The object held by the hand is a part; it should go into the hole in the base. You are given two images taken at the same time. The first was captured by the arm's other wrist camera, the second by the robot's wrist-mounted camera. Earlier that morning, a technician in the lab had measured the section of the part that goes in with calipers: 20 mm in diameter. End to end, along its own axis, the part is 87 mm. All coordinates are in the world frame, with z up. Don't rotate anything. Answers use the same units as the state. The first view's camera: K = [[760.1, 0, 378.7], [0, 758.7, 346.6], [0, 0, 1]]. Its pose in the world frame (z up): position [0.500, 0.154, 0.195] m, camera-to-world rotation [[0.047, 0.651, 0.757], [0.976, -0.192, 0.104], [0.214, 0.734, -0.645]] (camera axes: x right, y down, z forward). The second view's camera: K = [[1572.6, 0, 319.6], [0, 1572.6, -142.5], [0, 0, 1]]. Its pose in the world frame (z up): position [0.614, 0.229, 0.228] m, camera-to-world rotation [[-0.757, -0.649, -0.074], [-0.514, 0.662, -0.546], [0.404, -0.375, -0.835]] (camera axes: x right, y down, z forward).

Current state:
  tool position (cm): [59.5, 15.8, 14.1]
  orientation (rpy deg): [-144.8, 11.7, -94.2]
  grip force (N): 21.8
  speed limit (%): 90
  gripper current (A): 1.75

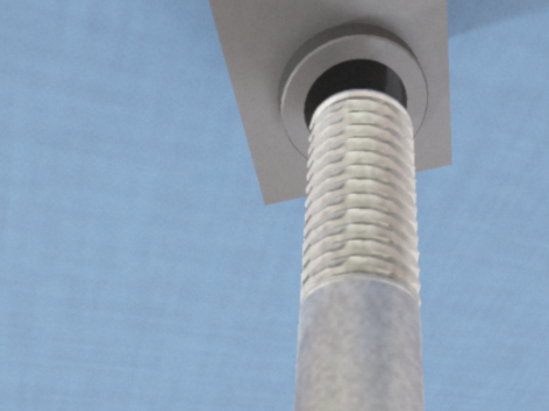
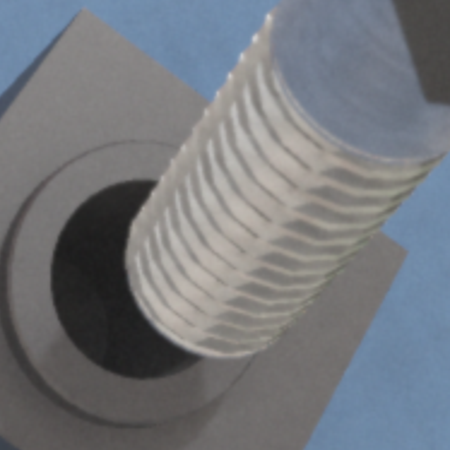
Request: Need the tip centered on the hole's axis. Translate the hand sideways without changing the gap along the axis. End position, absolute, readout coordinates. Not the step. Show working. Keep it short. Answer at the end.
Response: Now at [59.5, 15.8, 14.1]
Move by [0.3, 0.1, 0.0]
x: 59.5 + 0.3 = 59.8
y: 15.8 + 0.1 = 15.9
z: 14.1 + 0.0 = 14.1
=> [59.8, 15.9, 14.1]
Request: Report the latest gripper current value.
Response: 1.75 A
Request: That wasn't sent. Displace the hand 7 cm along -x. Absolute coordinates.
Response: [52.5, 15.8, 14.1]
